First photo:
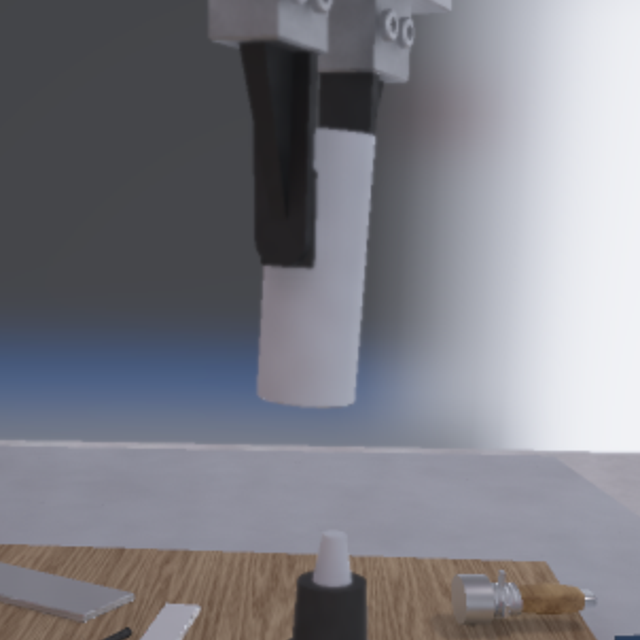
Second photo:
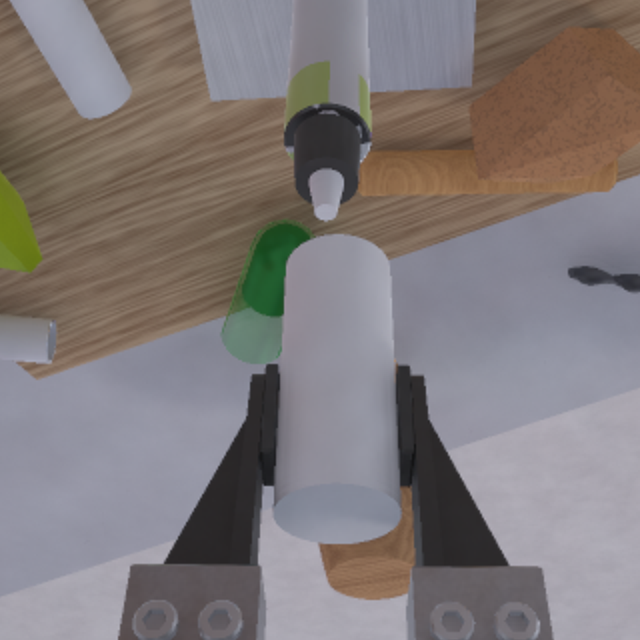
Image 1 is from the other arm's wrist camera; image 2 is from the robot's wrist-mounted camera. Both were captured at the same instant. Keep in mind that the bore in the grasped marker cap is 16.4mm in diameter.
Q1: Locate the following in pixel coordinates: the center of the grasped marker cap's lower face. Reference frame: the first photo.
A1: (305, 398)
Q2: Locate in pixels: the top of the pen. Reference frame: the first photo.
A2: (334, 533)
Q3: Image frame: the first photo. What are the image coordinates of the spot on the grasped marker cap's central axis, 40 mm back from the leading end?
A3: (320, 180)
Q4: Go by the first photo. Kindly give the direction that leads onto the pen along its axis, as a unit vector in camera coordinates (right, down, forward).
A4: [-0.05, 0.97, 0.25]
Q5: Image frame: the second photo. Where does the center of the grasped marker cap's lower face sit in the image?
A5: (338, 270)
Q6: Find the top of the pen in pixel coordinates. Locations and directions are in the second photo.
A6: (325, 212)
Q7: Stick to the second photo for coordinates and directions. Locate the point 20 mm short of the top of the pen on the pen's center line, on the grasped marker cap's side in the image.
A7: (324, 282)
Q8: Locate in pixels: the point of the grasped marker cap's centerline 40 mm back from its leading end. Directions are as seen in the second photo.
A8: (337, 464)
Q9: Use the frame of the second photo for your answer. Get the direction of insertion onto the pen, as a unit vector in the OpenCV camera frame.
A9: [0.00, -0.75, 0.67]
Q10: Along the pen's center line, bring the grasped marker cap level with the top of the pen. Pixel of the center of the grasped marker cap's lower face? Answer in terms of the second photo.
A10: (338, 180)
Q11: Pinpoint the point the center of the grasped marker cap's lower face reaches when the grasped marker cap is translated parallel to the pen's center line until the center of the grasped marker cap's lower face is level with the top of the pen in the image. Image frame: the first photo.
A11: (301, 524)
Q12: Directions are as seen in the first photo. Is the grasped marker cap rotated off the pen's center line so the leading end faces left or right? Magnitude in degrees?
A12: left, 2°
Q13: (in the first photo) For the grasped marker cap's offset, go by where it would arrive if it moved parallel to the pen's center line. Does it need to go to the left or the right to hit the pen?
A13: right
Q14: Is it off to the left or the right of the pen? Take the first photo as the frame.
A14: left
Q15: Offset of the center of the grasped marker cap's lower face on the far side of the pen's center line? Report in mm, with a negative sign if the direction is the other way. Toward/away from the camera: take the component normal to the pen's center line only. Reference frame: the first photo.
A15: 5.9
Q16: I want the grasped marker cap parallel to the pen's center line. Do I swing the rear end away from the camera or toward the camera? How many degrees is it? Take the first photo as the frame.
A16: away, 1°
